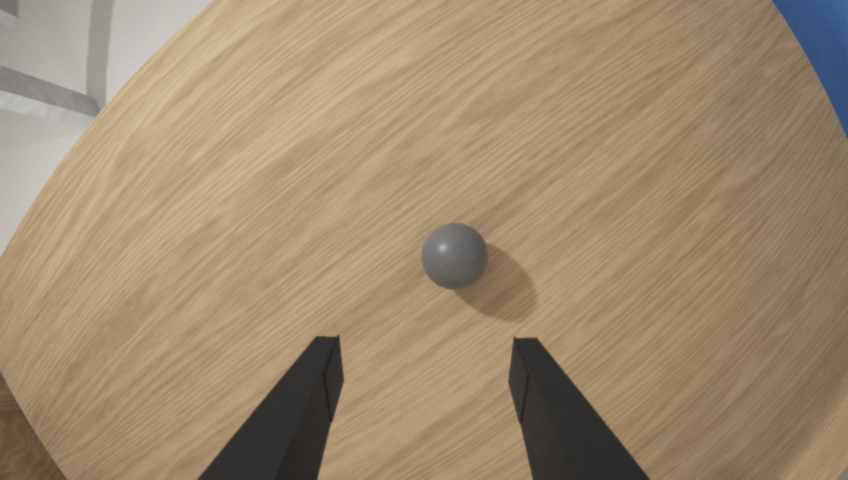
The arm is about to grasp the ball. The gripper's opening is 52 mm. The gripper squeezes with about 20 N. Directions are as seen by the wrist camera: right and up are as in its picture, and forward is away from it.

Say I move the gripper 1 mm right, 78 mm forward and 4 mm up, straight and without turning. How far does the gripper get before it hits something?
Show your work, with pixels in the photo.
Path of the gripper's tip: (426, 360) to (426, 308)
Height above the table: 136 mm to 57 mm
Nothing is in the way.
Answer: All the way

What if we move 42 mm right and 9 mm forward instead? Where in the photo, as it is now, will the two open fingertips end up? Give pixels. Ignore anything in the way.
(475, 351) and (620, 345)

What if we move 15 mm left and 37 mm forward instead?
(322, 331) and (453, 334)

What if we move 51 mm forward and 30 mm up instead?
(363, 256) and (487, 257)
